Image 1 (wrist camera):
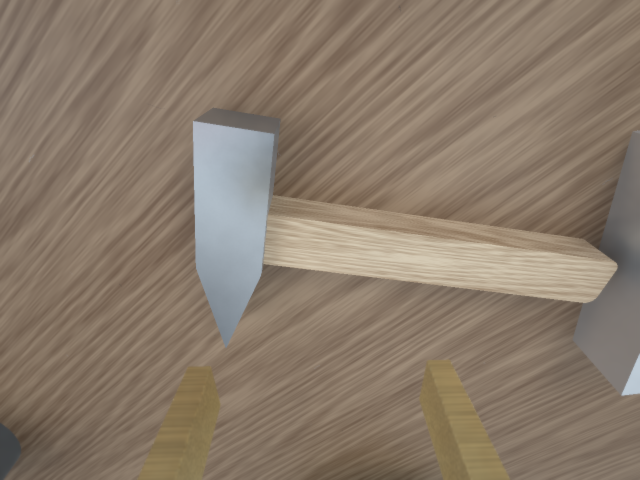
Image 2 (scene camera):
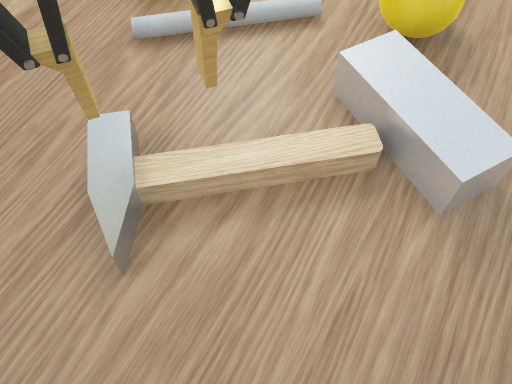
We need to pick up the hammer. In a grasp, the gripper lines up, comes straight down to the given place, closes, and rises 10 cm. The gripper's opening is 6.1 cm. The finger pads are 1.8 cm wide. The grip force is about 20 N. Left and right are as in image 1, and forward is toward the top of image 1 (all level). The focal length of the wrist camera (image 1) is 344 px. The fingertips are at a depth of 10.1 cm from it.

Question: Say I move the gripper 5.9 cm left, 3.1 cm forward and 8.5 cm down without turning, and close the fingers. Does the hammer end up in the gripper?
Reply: No.
